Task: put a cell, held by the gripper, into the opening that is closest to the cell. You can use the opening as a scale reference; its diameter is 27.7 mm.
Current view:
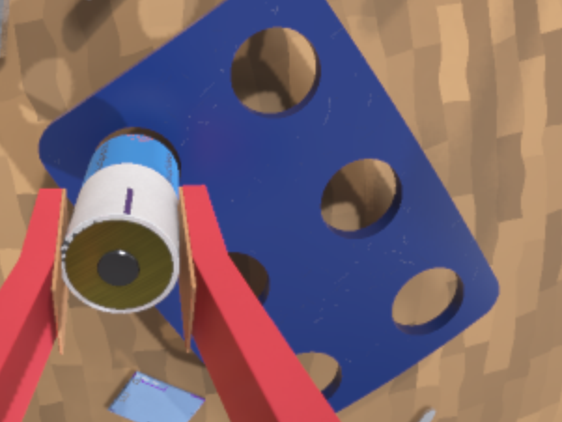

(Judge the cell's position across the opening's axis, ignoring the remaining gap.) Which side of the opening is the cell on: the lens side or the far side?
the lens side
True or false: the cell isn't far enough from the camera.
True
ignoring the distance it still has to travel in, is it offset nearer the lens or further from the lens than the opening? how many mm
nearer the lens, 2 mm
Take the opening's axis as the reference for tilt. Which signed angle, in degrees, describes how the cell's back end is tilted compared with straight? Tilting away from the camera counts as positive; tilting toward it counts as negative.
+4°
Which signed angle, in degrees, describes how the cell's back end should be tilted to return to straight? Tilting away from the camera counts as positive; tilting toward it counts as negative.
-4°
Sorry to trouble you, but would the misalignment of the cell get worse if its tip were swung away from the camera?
No
